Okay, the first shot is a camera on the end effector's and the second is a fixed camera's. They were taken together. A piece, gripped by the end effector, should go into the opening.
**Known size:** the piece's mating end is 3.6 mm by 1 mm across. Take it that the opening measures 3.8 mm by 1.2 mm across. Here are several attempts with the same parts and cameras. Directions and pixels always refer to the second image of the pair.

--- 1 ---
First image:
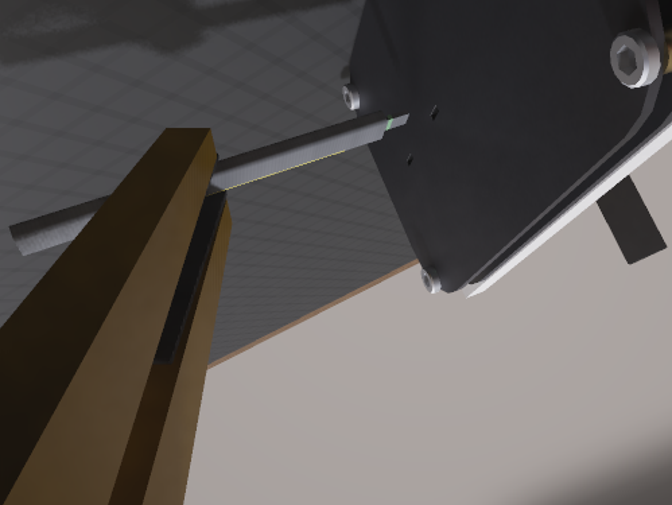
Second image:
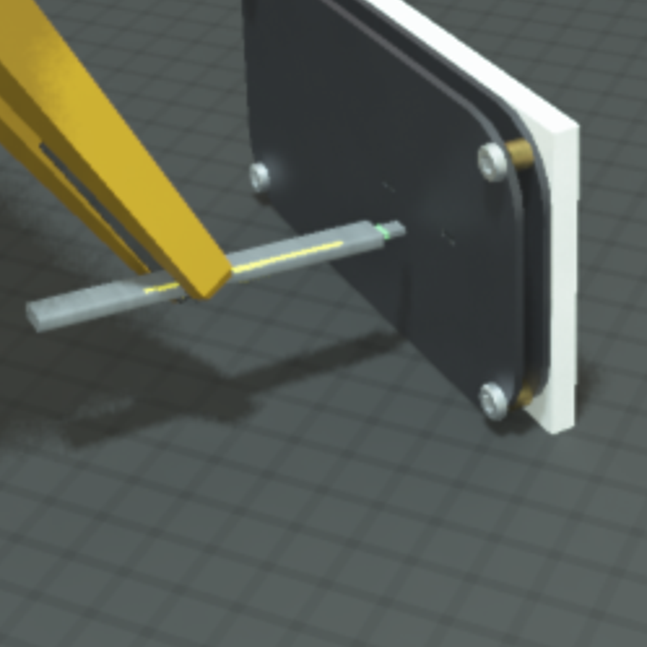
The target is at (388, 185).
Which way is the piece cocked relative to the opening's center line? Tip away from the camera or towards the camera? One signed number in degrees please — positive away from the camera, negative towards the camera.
0
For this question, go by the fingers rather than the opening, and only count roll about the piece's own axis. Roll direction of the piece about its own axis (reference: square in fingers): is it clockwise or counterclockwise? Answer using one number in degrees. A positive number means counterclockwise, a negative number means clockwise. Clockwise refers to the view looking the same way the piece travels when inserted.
-27
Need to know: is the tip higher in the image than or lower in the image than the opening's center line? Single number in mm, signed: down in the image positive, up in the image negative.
+7.7
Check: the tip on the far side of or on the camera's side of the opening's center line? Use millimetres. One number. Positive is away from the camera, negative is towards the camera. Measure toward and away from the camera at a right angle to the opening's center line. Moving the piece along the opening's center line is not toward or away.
-4.1

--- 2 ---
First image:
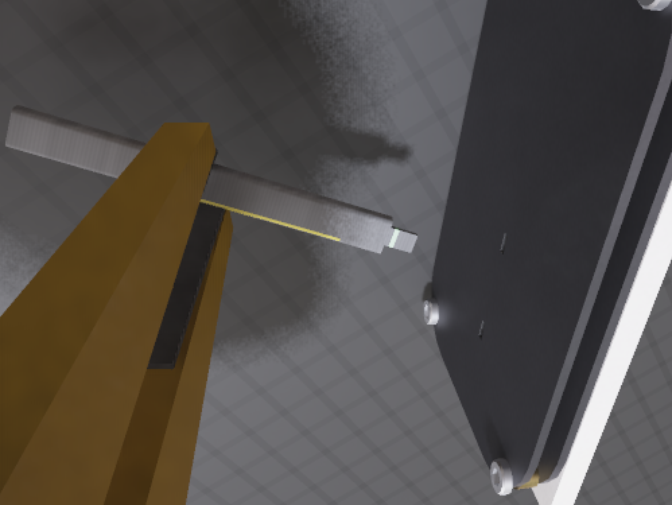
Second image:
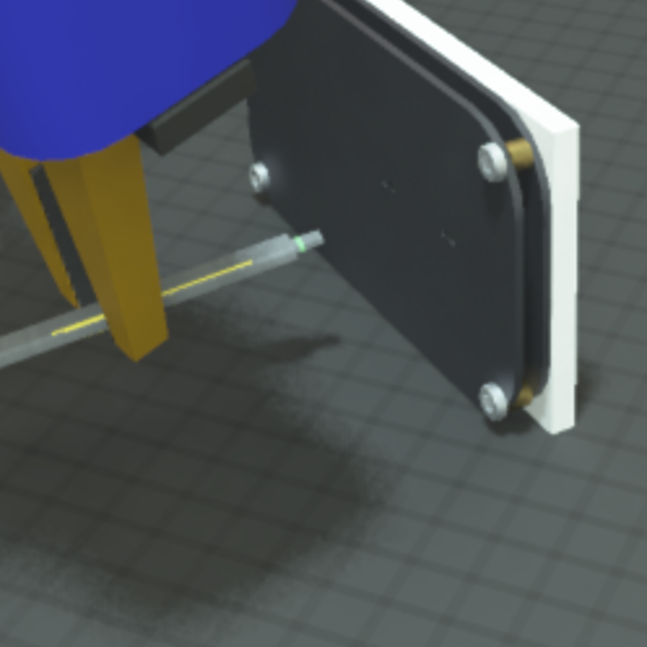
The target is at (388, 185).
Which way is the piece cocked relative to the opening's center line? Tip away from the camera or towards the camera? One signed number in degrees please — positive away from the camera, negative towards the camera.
-17
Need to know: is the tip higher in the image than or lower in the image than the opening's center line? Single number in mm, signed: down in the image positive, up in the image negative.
+5.1

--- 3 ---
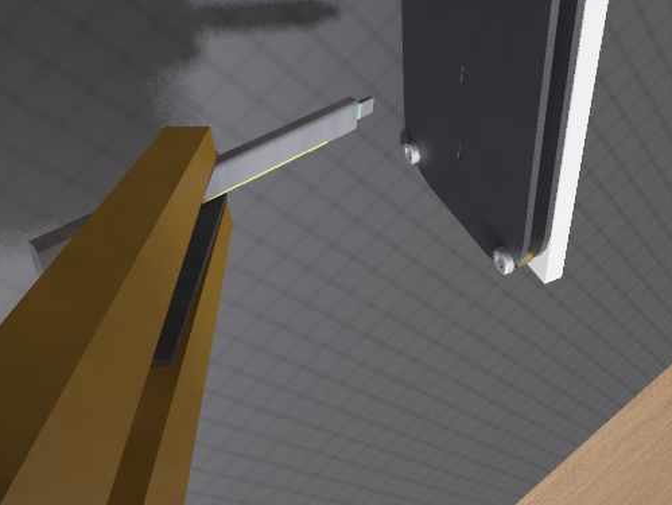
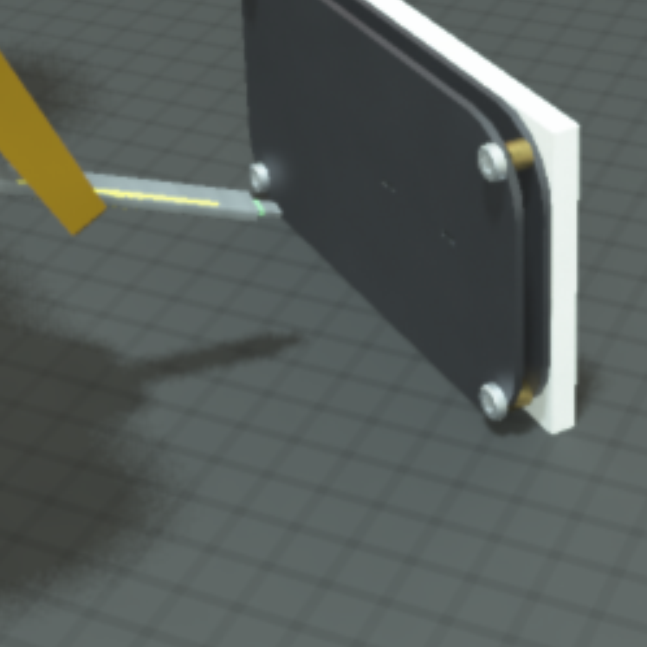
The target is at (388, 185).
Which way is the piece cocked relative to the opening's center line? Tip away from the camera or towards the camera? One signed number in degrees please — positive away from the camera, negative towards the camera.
+8
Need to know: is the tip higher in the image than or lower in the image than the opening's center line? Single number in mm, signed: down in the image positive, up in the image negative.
-1.5
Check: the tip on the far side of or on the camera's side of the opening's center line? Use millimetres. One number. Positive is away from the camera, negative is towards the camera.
-0.5

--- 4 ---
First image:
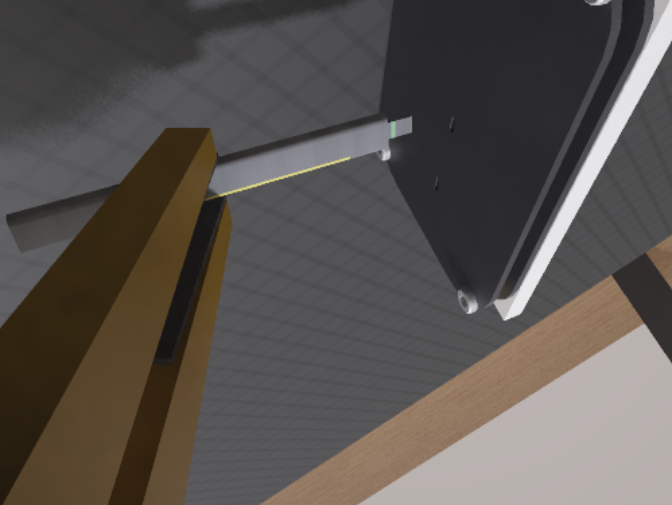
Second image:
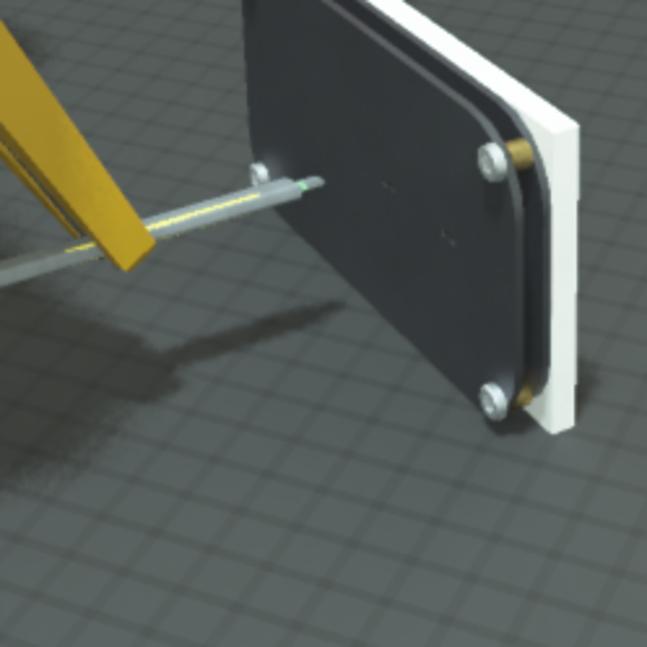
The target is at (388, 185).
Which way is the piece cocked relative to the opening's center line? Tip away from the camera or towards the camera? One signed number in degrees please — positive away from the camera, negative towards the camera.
0
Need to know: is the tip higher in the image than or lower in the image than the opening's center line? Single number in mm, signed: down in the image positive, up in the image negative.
-4.4
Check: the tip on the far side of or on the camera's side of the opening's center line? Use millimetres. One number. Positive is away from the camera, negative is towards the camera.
+4.5

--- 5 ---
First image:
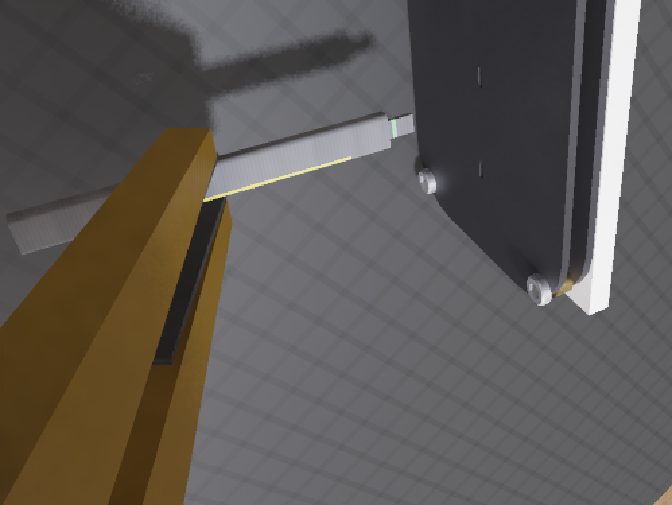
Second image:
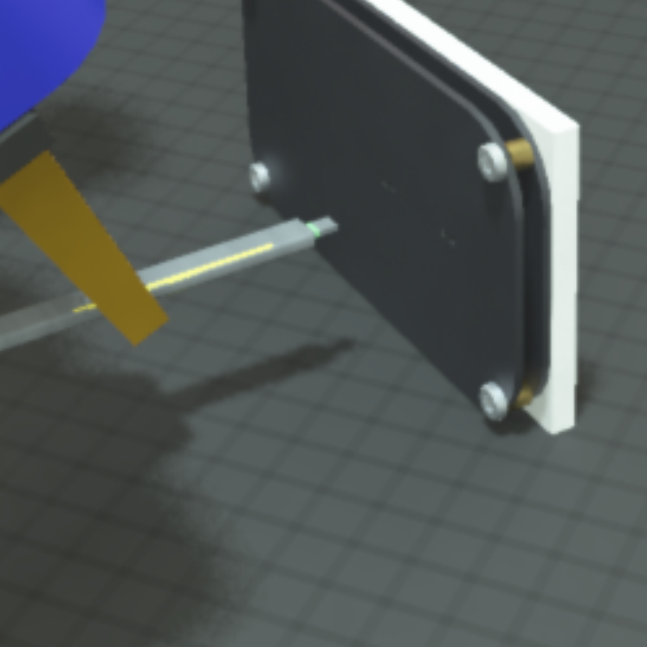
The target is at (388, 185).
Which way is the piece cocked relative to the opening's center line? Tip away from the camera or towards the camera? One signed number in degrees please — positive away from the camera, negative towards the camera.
-1
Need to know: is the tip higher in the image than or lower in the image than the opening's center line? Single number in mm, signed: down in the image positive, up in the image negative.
+3.5
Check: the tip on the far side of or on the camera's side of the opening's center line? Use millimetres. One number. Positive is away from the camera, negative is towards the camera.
-4.1
